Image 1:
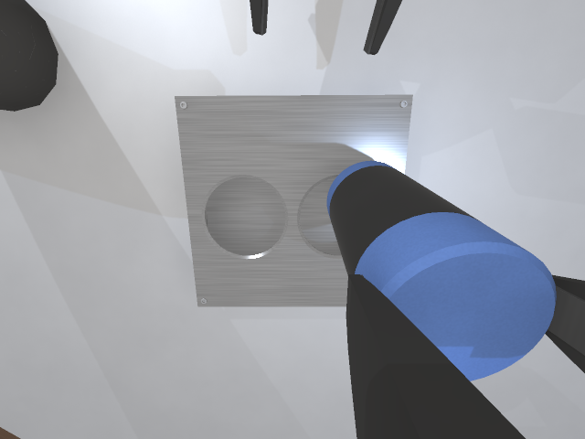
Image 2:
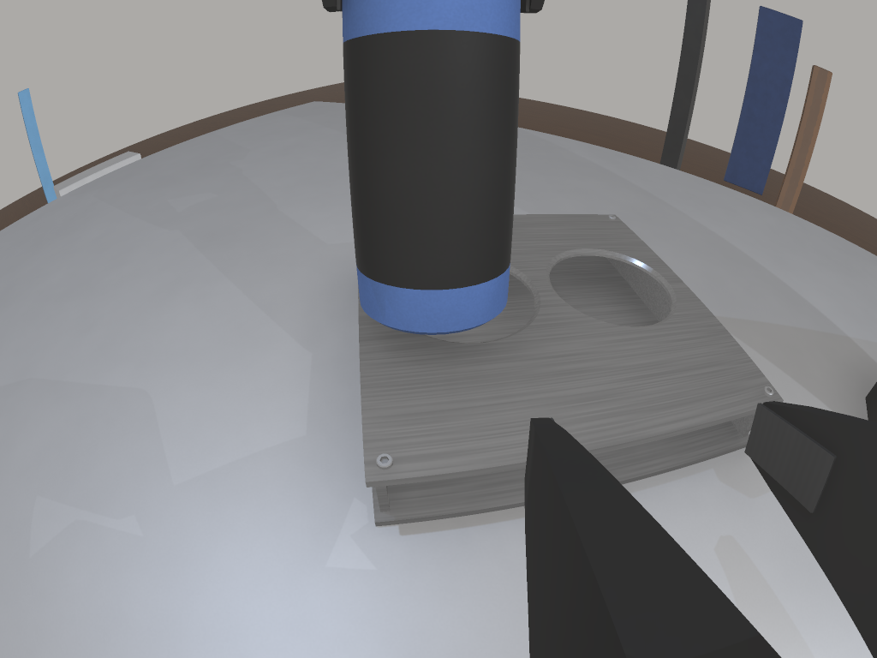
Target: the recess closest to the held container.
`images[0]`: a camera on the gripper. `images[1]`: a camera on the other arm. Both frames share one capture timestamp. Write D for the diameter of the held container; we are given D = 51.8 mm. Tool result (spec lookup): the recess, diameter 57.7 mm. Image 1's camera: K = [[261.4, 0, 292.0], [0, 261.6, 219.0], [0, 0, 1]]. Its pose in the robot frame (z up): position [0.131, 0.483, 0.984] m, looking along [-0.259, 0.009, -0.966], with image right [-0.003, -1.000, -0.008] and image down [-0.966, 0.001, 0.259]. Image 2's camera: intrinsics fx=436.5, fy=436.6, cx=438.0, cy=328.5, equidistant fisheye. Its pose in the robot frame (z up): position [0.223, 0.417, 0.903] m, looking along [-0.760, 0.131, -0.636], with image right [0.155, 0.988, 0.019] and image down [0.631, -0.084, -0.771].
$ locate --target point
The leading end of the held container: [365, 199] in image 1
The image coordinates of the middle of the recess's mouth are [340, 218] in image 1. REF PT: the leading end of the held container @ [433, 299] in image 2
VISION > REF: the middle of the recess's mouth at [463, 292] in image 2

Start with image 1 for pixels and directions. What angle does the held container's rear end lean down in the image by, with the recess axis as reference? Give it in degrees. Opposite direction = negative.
8

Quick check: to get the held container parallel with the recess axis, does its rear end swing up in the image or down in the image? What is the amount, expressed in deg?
up, 8°

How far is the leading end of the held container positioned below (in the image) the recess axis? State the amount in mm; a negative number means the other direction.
-15.1

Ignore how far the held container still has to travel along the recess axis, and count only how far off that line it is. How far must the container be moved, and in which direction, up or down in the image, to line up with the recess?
15.1 mm down

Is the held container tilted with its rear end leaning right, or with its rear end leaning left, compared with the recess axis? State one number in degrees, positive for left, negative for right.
0
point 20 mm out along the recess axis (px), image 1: [346, 226]
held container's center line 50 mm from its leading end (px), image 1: [391, 233]
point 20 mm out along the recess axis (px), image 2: [466, 248]
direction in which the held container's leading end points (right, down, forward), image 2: [0.00, 0.86, 0.52]
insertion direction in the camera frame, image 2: [-0.02, 0.77, 0.64]
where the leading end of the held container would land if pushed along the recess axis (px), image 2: [433, 318]
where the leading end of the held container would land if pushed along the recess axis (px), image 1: [362, 197]

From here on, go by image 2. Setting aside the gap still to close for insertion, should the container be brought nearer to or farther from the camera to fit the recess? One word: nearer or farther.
farther

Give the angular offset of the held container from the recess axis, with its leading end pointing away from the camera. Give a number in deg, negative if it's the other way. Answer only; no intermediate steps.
-8
